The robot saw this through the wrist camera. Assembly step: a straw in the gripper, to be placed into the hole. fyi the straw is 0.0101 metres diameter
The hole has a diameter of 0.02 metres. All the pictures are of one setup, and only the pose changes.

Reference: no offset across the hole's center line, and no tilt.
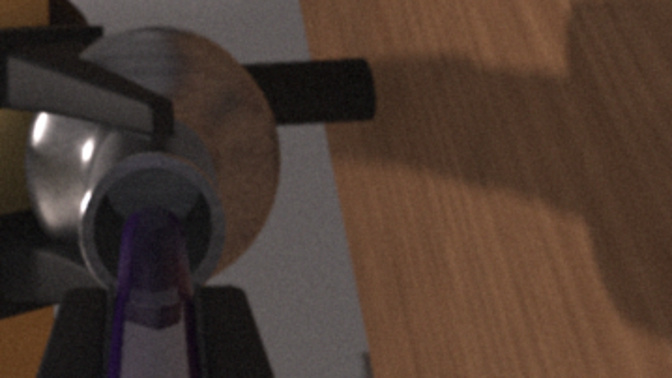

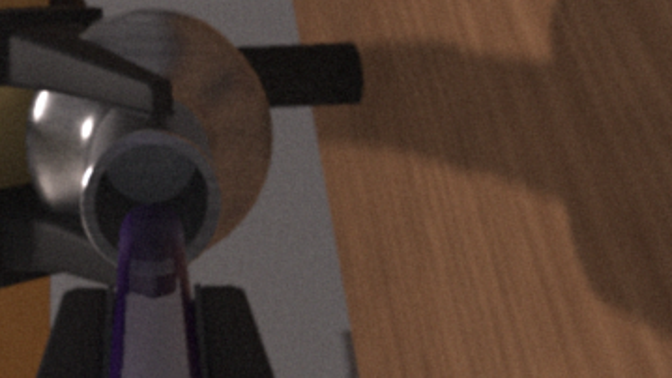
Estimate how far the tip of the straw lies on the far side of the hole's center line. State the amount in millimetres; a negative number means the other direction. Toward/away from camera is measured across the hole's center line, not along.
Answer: 1.7
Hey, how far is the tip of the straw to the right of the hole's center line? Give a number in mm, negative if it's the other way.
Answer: -0.3
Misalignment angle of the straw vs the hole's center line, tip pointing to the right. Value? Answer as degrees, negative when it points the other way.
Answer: 0
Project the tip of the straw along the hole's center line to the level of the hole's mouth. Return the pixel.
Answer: (150, 213)
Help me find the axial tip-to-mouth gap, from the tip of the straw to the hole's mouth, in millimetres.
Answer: 9.7

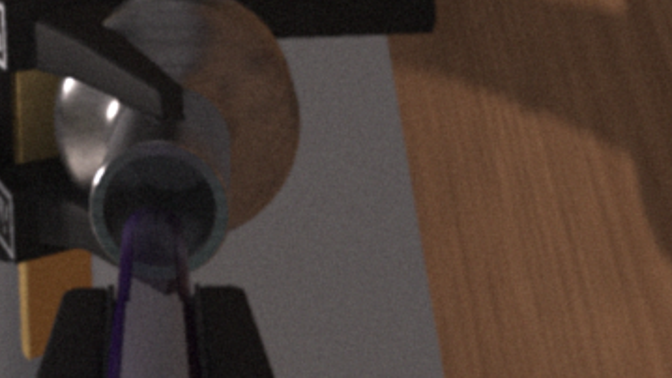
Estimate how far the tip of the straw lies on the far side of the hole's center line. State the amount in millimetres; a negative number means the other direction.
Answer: -0.6
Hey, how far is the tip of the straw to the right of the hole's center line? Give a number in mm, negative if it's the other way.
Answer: -0.1
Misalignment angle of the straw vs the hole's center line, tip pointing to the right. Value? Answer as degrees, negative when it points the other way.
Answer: -4
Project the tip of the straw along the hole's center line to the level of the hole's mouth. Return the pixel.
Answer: (159, 207)
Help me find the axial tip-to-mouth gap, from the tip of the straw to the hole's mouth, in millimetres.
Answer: 10.7

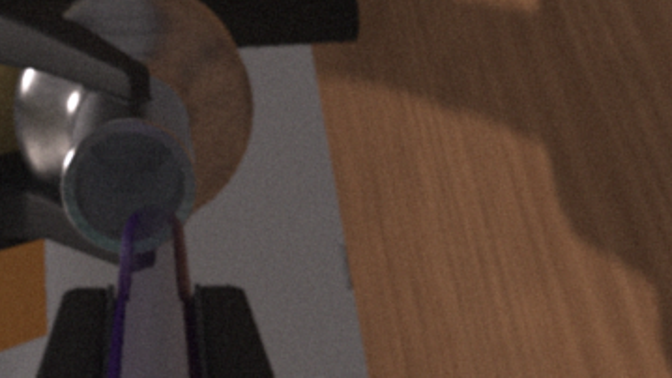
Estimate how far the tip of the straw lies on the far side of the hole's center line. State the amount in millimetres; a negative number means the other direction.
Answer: 1.8
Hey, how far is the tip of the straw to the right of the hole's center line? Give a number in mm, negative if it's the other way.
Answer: 4.2
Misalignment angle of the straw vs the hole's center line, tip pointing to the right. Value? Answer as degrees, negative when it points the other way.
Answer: 0
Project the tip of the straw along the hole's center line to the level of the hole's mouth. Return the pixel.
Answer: (152, 197)
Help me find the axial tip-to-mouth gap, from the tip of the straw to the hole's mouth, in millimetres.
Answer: 15.6

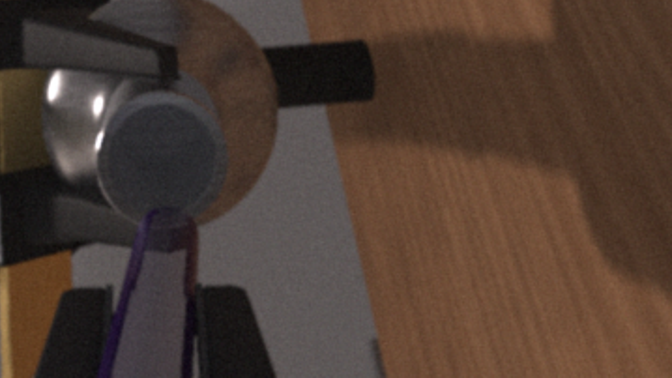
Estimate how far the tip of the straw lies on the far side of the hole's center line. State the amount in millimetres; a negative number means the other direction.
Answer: 7.9
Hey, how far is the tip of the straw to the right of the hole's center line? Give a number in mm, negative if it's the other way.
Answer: 0.1
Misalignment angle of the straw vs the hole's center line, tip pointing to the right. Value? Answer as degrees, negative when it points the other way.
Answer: 5
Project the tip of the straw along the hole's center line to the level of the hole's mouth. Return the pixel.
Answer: (165, 204)
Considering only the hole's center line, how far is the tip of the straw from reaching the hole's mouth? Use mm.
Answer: Can't tell exactly from nearly end-on: probably 8 to 24 mm. A look from the side would help.

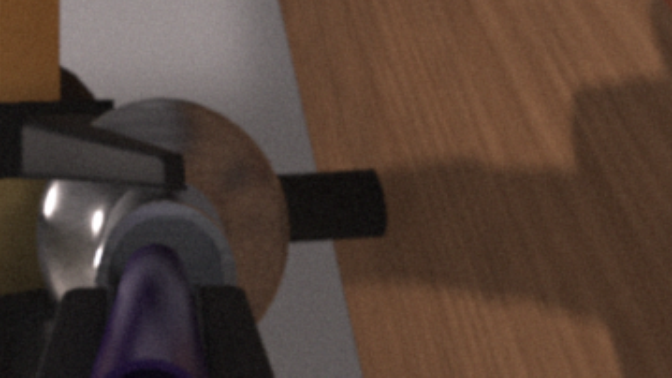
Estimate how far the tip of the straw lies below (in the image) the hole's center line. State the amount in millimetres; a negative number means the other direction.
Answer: -2.2
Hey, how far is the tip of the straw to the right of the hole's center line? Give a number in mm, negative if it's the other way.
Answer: -1.9
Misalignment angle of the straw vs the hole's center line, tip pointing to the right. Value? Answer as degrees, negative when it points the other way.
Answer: 1
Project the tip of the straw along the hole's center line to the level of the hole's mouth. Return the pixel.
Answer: (155, 264)
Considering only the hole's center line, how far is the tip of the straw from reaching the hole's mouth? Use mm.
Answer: Can't tell exactly from nearly end-on: probably 1 to 17 mm. A look from the side would help.
